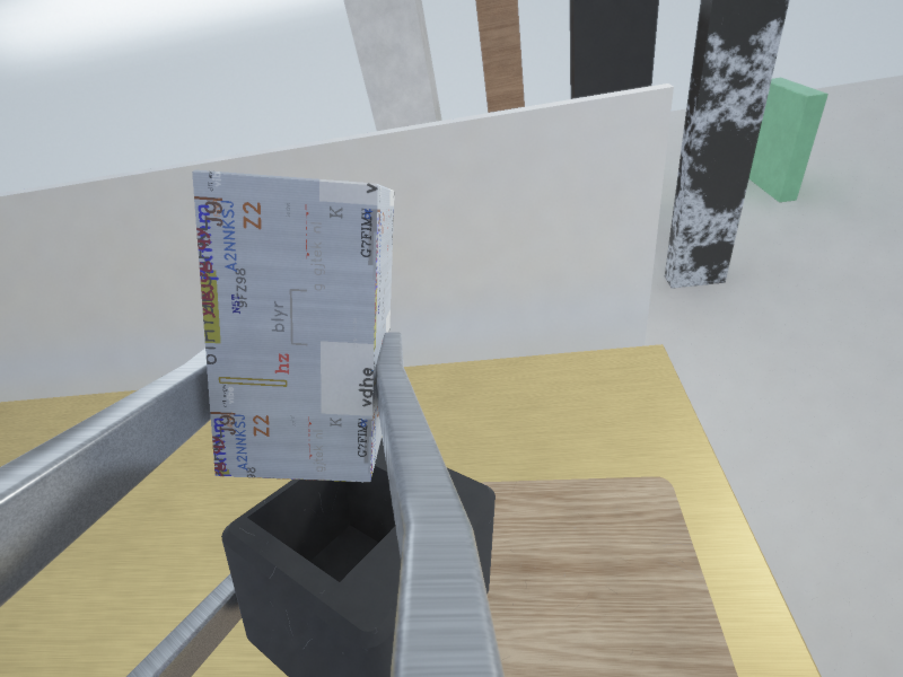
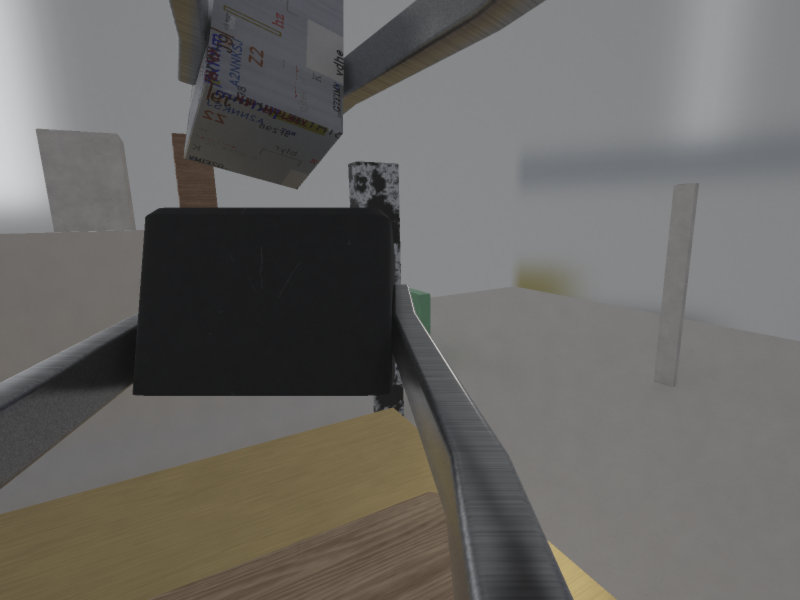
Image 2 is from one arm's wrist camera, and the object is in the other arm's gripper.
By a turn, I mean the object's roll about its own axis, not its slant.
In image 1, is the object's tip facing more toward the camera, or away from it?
Away
